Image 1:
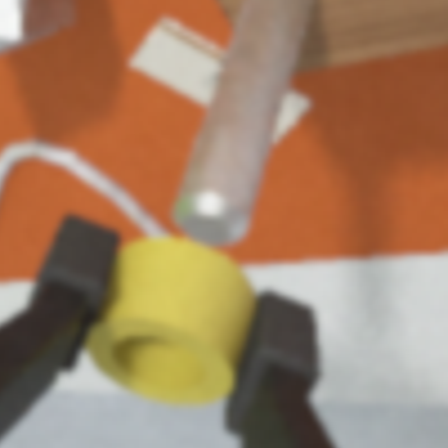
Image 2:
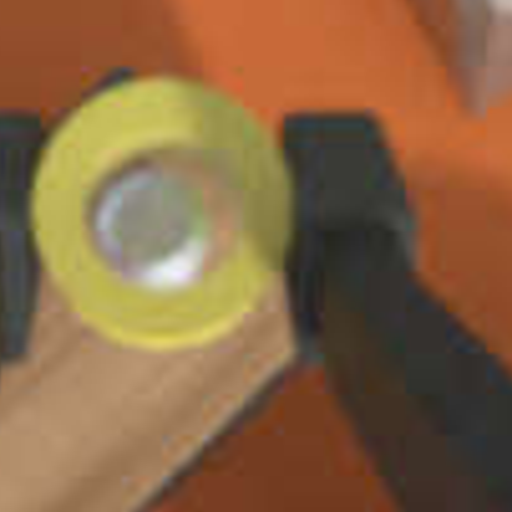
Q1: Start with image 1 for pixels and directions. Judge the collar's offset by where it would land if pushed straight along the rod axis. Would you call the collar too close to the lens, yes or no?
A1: Yes

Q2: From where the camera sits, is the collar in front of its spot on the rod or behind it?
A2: in front
